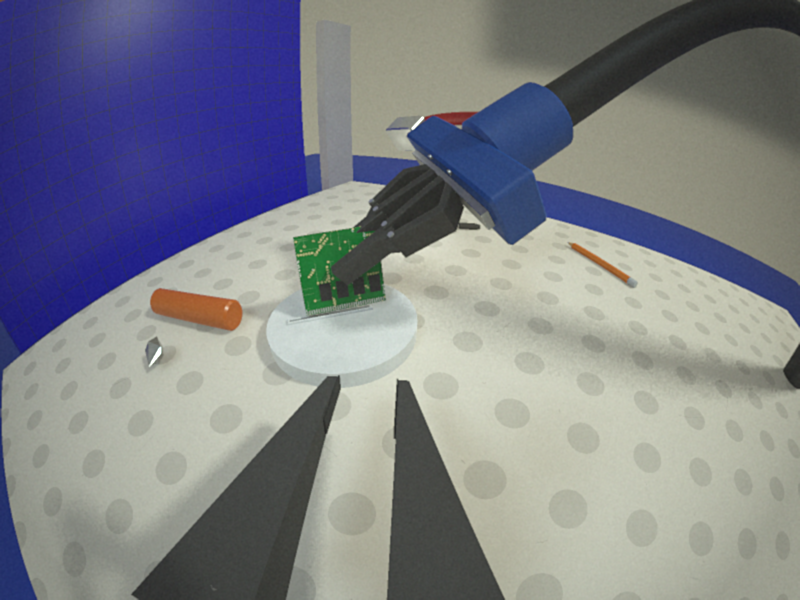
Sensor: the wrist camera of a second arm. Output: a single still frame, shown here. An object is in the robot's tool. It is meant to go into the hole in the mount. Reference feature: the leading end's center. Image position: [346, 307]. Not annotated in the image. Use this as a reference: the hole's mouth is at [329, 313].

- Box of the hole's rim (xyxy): [289, 305, 369, 321]
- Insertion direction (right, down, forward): [-0.01, 0.83, 0.56]
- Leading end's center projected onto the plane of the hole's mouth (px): [347, 310]
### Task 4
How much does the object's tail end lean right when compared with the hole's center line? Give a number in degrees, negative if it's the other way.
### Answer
-2
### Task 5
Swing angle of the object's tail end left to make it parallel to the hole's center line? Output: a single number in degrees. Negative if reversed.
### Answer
-2
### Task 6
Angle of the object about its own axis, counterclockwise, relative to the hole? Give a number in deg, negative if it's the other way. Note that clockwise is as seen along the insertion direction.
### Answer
1
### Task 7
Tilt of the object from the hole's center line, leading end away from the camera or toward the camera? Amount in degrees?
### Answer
18° toward
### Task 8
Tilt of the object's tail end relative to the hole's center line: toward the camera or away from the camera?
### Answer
Away
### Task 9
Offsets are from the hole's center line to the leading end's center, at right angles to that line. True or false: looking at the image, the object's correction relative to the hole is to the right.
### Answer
False
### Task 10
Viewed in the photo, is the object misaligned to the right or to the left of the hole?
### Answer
Right
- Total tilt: 18°
